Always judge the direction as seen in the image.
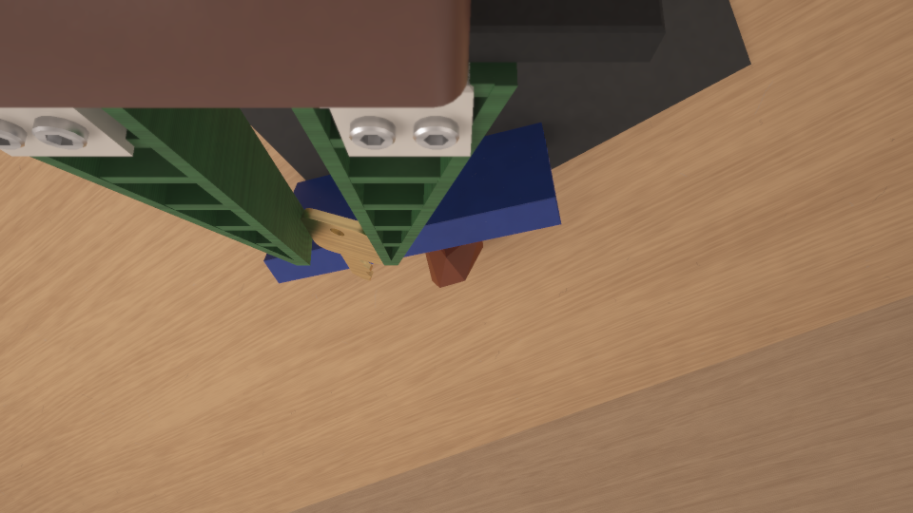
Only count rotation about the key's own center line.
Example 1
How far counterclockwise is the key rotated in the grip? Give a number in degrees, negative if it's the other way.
-18
